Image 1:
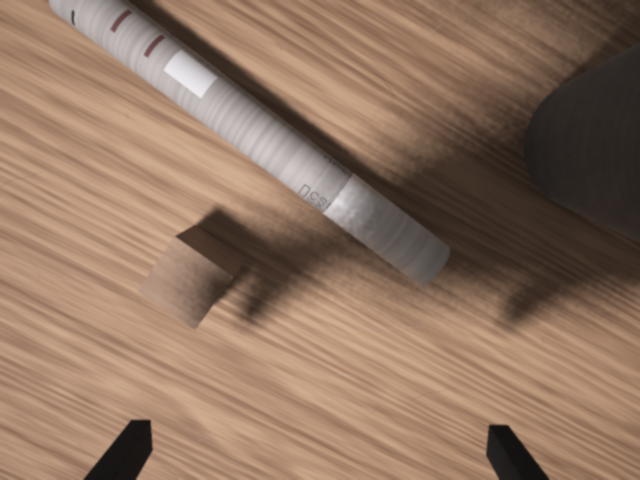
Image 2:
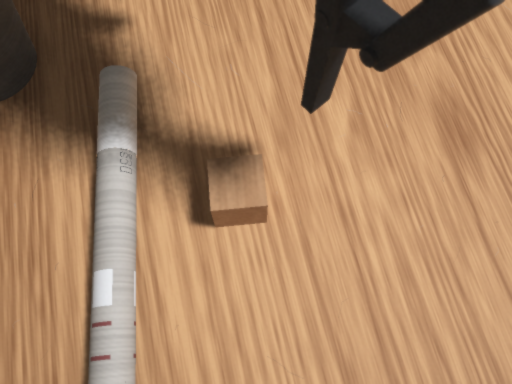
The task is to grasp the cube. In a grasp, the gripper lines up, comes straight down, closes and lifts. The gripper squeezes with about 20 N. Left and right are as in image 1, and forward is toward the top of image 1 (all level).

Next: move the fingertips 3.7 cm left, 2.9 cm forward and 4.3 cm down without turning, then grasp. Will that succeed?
Yes

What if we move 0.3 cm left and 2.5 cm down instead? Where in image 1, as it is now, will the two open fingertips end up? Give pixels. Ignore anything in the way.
[173, 386] and [450, 390]

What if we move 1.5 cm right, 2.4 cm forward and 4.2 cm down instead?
[238, 296] and [492, 299]

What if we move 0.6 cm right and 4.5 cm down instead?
[216, 356] and [458, 359]
